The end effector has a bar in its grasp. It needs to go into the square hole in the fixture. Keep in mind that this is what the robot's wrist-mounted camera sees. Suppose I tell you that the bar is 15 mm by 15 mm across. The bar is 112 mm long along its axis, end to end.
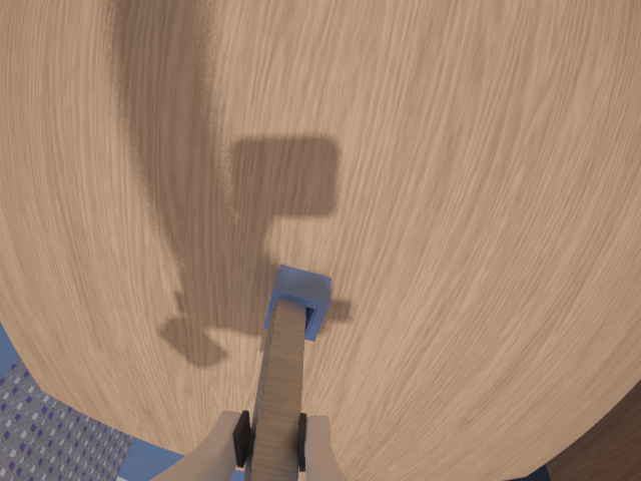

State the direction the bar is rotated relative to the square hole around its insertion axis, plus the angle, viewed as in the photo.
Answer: clockwise, 4.9°

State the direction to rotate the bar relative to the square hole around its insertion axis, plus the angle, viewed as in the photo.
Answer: counterclockwise, 4.9°

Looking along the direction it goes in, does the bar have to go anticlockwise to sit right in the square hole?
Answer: Yes

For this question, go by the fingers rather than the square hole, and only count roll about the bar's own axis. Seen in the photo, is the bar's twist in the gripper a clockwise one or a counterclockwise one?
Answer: It's a clockwise twist.

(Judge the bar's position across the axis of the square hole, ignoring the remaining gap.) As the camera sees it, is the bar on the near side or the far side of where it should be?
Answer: the near side

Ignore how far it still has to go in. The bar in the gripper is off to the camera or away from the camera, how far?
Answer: To the camera, 4 mm.

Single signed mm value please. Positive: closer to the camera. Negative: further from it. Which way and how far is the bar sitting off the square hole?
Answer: 4

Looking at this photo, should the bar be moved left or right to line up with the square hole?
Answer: It should be moved right.

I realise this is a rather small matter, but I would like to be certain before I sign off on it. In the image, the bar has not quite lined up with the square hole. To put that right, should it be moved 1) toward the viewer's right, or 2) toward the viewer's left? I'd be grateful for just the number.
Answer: 1

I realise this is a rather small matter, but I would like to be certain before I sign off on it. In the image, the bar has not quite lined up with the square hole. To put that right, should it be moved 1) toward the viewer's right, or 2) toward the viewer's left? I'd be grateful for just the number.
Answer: 1

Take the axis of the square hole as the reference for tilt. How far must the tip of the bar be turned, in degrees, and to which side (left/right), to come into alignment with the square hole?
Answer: 3.7 degrees, right

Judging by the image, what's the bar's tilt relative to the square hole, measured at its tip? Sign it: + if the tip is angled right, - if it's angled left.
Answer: -3.7°

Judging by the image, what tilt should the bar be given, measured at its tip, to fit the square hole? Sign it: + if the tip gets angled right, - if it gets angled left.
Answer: 3.7°
